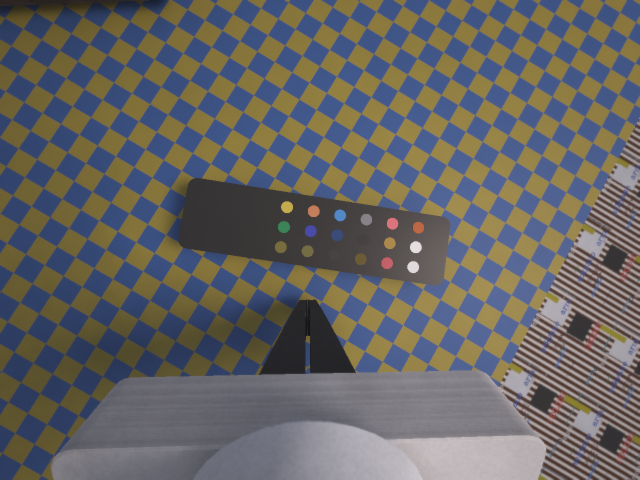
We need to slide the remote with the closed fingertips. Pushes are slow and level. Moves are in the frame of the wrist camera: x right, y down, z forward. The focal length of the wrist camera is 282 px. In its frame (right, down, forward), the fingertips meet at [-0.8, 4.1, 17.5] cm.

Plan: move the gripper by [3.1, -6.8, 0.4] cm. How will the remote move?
It slides, and turns counterclockwise by about 35° (seen from above).
